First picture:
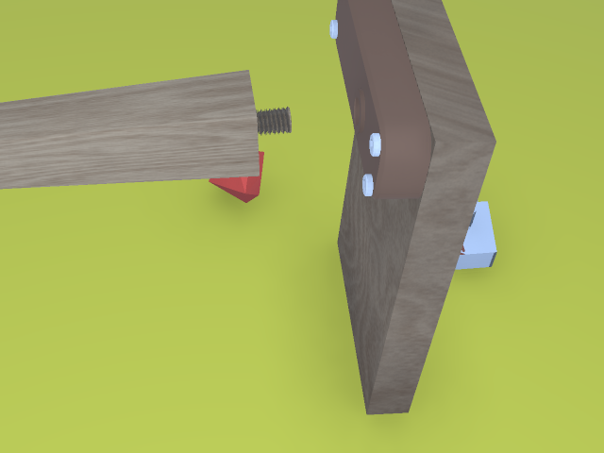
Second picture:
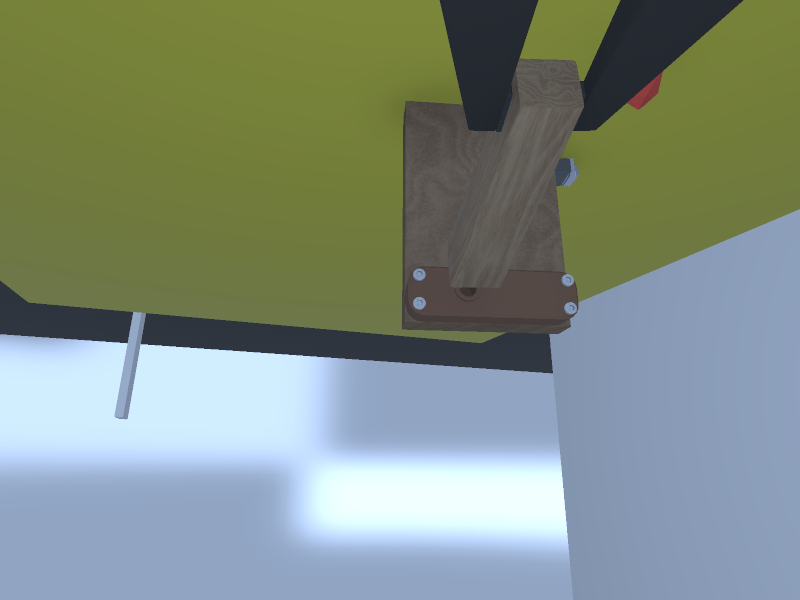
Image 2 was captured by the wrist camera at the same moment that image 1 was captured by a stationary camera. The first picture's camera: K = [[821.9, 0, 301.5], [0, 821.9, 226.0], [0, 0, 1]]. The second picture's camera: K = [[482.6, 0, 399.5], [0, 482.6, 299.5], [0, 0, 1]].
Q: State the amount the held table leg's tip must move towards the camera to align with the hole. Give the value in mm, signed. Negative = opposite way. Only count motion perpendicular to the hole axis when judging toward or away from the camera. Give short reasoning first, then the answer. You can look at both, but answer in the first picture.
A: The first picture: tip at [290, 119], hole at [356, 111]
The second picture: tip at [469, 273], hole at [468, 288]
Let g be the gap along the axis, d the offset away from the first picture's camera, and s the offset downward in the first picture
s ≈ 2.4 mm
In the first picture it looks 19.5 mm out along the axis: 0.98 g + 0.19 d = 19.5
In the second picture it looks 6.0 mm out along the axis: 0.39 g + 0.88 d + 0.26 s = 6.0
Solving: g = 20.5 mm, d = -3.0 mm
Final answer: -3.0
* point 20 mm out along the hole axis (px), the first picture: [290, 111]
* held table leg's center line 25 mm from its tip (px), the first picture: [204, 127]
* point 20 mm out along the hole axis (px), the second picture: [477, 274]
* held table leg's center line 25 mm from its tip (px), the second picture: [480, 248]
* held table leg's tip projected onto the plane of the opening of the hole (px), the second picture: [460, 288]
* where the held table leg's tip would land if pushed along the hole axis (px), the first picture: [358, 119]
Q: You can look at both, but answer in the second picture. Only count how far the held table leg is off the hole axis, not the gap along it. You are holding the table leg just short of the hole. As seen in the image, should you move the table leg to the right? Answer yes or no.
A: Yes
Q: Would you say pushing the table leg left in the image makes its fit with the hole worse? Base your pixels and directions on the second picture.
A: Yes
